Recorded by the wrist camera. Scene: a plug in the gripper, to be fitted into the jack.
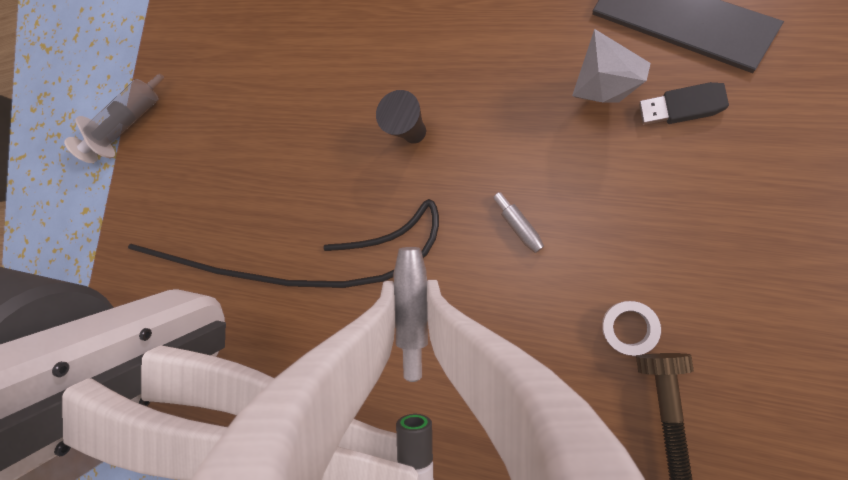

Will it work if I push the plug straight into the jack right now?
Yes. It's lined up and straight, so push it straight in.
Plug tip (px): (412, 379)
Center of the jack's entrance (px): (414, 422)
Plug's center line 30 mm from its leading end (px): (410, 280)
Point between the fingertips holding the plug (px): (410, 299)
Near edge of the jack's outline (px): (414, 427)
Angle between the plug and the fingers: 90°
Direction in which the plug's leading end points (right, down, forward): [0.02, 0.99, 0.15]
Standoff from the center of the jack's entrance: 13.7 mm
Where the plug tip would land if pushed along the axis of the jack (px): (413, 422)
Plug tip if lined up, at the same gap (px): (412, 378)
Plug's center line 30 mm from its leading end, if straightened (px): (410, 280)
